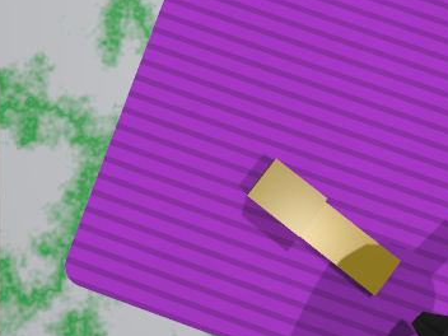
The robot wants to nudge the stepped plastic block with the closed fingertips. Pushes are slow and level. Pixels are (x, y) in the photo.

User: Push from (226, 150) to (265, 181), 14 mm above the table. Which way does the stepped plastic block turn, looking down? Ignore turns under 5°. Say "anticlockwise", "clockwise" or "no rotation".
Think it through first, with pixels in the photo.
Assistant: In the photo, it goes mostly right.
The center of mass is at (304, 212).
The push's line passes through the center of mass.
Pushing right, through the center of mass, slides it with almost no turn.
Answer: no rotation
